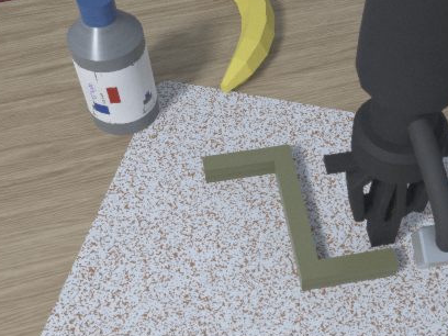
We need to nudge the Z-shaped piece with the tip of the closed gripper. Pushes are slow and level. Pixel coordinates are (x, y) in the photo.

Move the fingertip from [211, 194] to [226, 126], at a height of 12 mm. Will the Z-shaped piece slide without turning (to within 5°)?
No.
